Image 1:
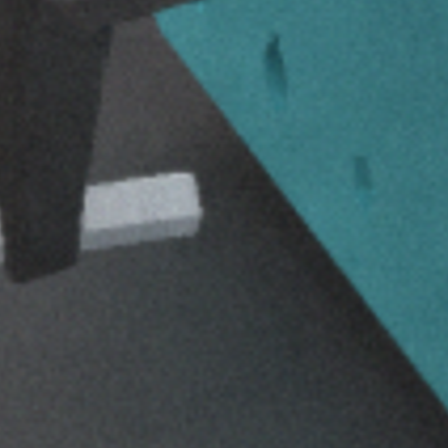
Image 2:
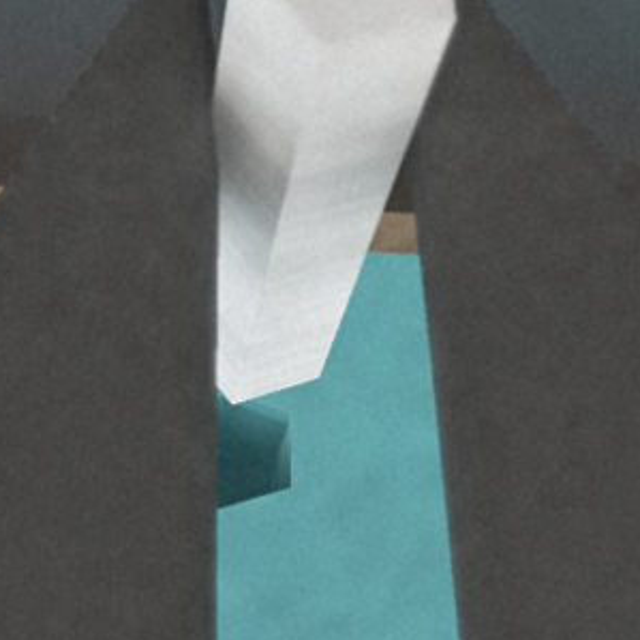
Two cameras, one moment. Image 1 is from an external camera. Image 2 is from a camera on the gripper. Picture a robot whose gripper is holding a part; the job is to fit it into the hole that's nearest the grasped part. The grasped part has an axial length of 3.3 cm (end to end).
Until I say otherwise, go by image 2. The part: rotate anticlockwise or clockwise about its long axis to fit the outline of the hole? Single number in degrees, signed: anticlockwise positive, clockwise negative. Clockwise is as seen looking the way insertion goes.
-2
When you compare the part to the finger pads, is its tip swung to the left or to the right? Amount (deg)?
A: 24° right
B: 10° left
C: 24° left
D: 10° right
B
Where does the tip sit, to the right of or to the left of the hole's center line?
Left
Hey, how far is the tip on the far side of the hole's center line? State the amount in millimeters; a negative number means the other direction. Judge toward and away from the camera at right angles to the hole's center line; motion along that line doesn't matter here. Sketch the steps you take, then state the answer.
Image 2: tip at (255,335), hole at (239,449)
Image 1: tip at (191,200), hole at (362,183)
Let g be the gap along the axis, d the offset away from image 2's camera, and s the offset to the right in image 2
s ≈ -0.8 mm
In image 2 it looks 6.2 mm out along the axis: 0.34 g + 0.94 d + 0.01 s = 6.2
In image 1 it looks 22.1 mm out along the axis: 0.95 g + 0.2 d + 0.24 s = 22.1
Solving: g = 23.9 mm, d = -2.0 mm
Final answer: -2.0
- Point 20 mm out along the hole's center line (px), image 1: (217,205)
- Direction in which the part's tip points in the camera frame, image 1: [0.93, -0.13, 0.34]
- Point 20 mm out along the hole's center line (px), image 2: (270,334)
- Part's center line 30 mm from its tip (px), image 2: (341,9)
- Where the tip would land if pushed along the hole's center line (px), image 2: (220,473)
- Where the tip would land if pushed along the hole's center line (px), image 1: (365,175)
